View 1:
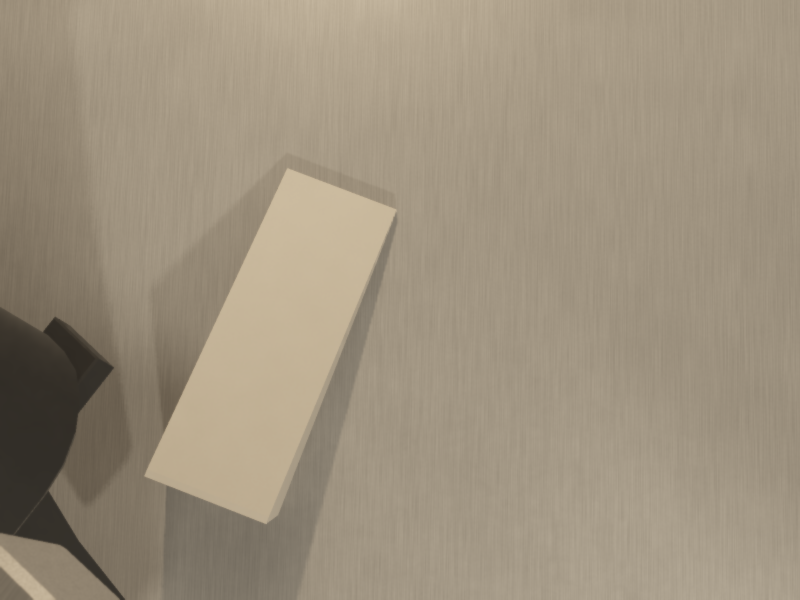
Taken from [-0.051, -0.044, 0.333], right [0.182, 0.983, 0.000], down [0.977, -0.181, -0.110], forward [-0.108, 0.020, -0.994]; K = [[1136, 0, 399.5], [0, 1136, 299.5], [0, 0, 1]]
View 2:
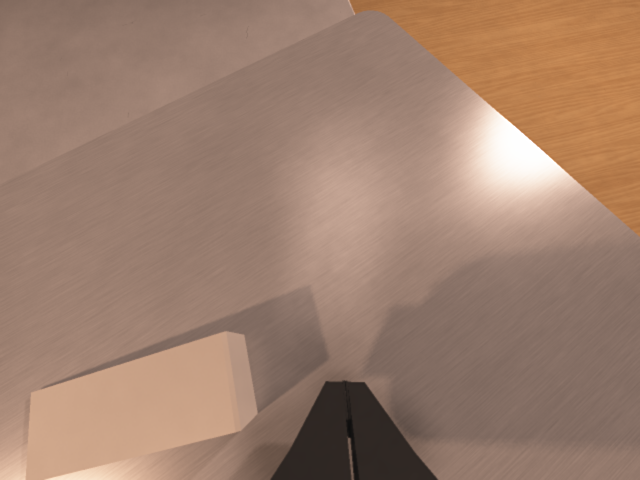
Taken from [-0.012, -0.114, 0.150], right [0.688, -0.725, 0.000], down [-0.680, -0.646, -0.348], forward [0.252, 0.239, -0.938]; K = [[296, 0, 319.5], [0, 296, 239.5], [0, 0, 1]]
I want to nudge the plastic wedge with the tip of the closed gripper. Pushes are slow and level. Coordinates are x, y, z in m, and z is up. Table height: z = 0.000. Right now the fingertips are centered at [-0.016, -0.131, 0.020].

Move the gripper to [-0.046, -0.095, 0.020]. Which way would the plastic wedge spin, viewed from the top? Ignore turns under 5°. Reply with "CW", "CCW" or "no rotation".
no rotation

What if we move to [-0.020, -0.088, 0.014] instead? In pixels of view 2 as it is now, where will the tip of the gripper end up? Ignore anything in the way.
[264, 320]

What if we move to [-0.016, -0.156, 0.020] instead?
[393, 439]
